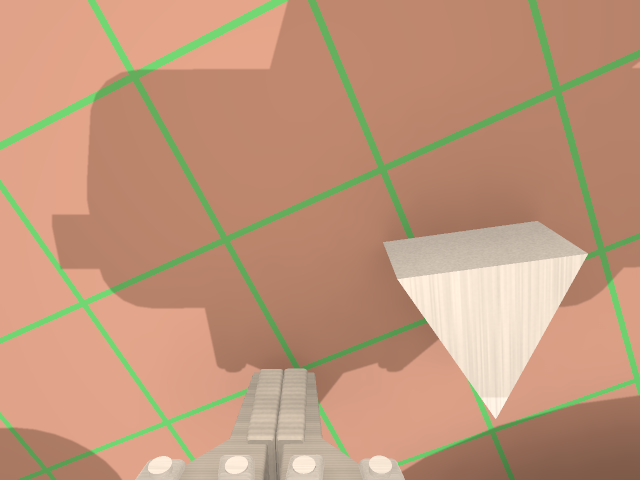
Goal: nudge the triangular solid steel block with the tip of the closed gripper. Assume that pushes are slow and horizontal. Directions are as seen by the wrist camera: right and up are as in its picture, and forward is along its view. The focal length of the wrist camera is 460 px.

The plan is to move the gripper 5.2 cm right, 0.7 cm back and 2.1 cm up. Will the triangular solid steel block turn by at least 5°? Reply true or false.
true
